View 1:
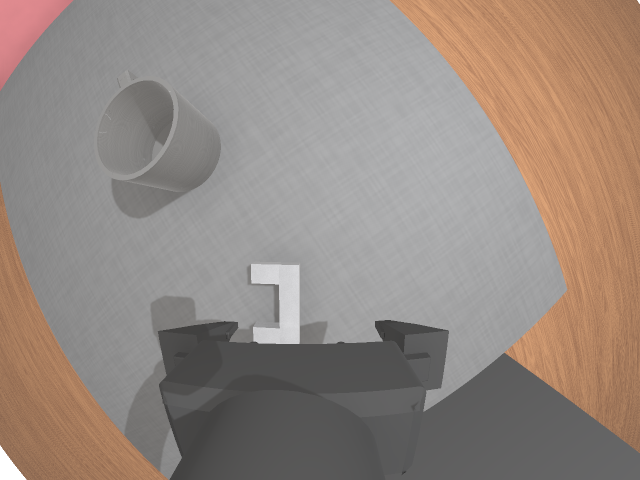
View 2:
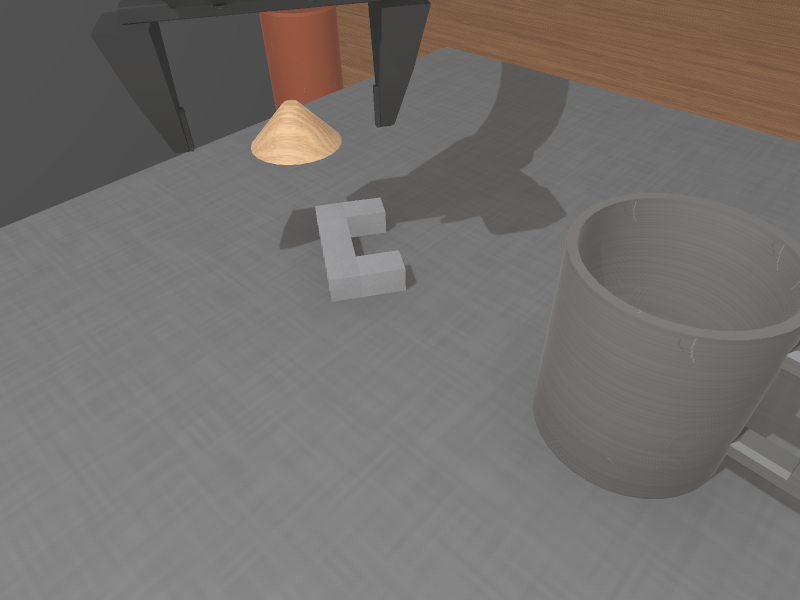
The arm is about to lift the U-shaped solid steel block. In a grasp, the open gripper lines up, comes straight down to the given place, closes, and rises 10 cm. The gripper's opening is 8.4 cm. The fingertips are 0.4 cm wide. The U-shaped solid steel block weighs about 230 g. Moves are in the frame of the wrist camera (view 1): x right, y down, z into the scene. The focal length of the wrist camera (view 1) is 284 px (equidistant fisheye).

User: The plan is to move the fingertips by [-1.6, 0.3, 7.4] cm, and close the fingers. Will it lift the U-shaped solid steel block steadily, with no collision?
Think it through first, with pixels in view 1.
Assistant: Open fingertips: [244, 303] and [340, 303]
Their height above the table: 0.8 cm
Way in: clear.
The fingers overlap it by 0.7 cm from their tips.
Width at the pads: 1.6 cm
Once gripped, the pads press on it head-on.
Weight: about 230 g
Center of mass: [280, 304], 0.9 cm horizontally from the middle of where it's gripped
The pads can hold that.
Answer: Yes.

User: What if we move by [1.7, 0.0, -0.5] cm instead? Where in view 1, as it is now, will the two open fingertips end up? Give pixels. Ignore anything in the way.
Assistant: [263, 328] and [404, 324]

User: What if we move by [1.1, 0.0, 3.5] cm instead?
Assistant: [265, 311] and [380, 309]

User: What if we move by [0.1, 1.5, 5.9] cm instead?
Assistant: [260, 321] and [362, 320]

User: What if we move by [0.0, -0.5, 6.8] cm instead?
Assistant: [260, 296] and [359, 295]
